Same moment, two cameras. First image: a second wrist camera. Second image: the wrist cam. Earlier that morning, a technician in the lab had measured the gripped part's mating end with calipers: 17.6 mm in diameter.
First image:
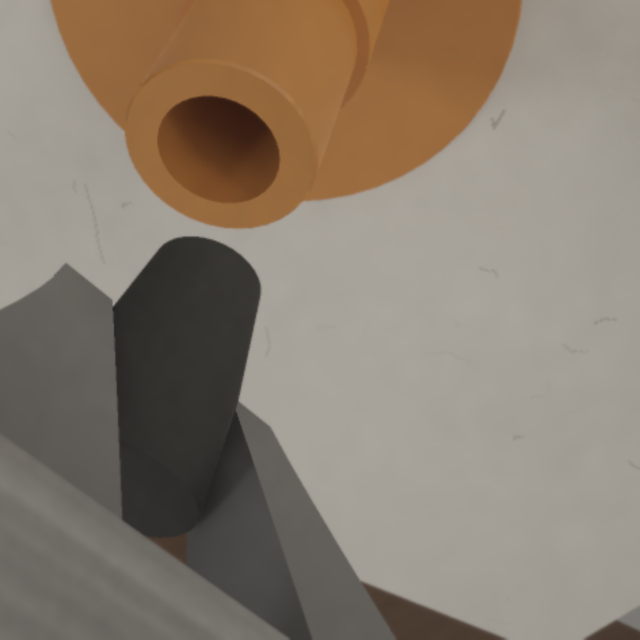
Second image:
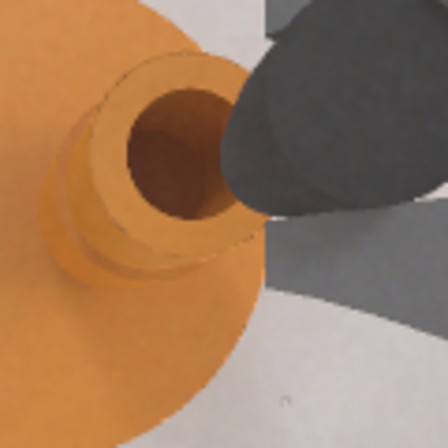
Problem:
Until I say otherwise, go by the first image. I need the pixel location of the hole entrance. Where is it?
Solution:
(217,152)
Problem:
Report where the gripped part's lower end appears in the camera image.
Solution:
(206,279)
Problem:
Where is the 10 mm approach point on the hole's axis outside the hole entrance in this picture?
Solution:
(196,195)
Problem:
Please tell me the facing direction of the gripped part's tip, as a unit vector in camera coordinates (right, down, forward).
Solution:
[0.36, -0.71, 0.60]
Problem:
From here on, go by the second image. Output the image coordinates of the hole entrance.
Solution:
(191,154)
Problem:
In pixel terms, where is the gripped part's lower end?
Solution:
(279,156)
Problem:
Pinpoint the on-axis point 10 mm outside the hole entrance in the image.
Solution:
(209,141)
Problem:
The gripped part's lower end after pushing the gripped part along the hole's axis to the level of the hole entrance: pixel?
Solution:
(222,186)
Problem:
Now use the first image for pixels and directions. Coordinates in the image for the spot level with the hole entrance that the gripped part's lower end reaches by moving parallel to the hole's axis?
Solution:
(259,157)
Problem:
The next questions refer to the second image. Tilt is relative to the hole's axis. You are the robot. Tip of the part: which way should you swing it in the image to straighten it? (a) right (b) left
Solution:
b
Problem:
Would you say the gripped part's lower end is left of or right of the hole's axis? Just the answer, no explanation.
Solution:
right
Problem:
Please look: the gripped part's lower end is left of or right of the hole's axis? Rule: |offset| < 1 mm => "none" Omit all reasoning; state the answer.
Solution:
right
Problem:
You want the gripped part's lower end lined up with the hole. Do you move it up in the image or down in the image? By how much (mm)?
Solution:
4.4 mm up
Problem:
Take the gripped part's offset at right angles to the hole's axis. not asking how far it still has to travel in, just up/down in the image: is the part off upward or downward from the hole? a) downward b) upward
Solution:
a
